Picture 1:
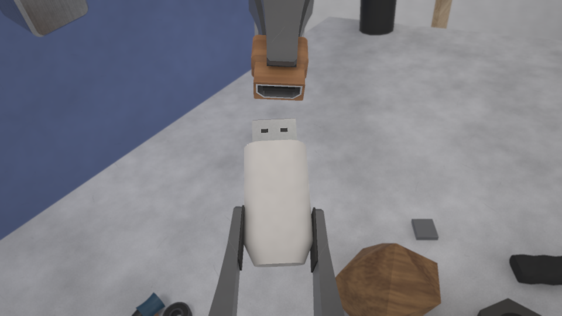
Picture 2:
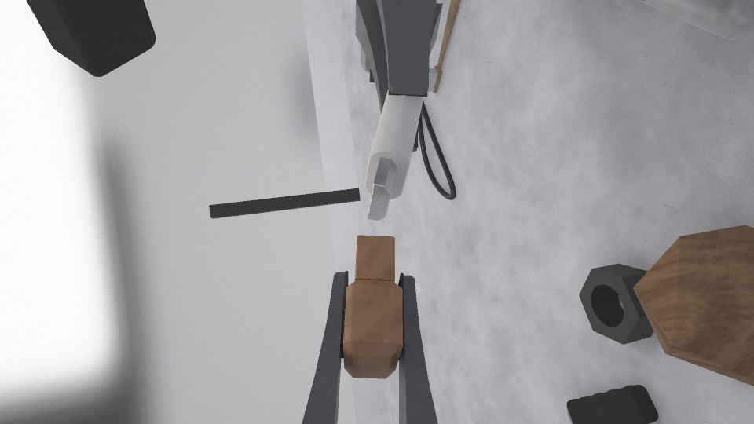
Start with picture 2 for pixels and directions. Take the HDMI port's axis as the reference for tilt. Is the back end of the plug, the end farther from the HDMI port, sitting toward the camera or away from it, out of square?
Away from it
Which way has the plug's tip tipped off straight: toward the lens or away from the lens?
Toward the lens, by 4°.
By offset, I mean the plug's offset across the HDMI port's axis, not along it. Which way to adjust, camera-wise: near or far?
Far.
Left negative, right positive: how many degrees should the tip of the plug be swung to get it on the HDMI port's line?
10°
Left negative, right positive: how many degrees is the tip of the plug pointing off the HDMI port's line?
-10°
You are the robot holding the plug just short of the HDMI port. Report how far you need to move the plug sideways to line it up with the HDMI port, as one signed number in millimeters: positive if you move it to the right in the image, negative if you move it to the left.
-0.8 mm
